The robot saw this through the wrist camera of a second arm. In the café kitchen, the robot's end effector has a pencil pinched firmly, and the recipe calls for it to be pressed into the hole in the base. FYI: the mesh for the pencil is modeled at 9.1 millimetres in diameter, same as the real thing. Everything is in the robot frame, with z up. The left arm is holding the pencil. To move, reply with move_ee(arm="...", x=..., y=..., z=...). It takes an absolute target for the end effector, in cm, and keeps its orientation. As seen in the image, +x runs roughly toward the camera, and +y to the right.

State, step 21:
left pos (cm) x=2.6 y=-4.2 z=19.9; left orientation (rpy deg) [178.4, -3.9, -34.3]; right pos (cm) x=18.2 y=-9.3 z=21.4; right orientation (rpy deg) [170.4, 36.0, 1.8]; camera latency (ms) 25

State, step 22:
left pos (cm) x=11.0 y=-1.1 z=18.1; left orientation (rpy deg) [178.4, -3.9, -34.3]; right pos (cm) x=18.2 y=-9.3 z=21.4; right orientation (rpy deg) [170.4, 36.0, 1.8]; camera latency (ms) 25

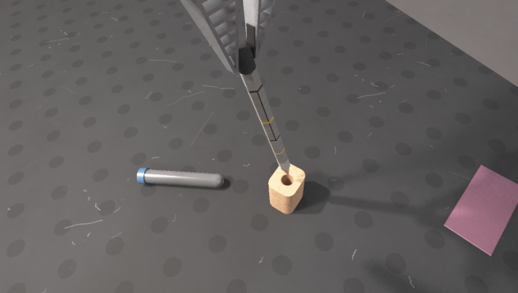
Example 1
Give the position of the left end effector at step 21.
x=2.6 y=-4.2 z=19.9
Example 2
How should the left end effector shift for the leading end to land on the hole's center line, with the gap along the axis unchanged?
move_ee(arm="left", x=10.9, y=-1.2, z=18.1)
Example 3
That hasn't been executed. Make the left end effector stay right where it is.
move_ee(arm="left", x=11.0, y=-1.1, z=18.1)
